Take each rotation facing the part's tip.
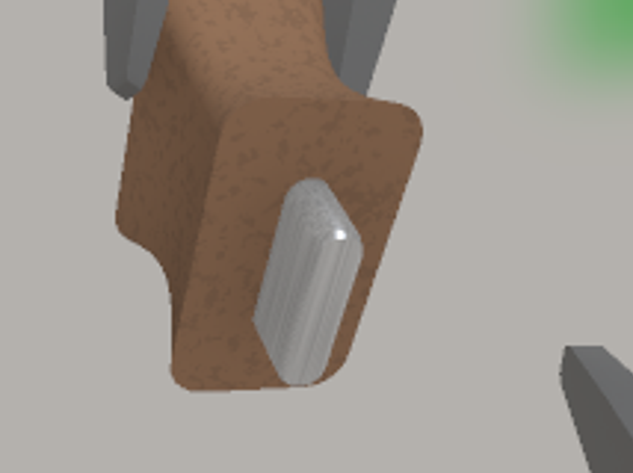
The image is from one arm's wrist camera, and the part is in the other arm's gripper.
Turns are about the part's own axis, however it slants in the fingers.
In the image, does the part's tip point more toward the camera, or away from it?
toward
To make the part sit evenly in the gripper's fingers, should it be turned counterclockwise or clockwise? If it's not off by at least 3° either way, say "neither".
clockwise
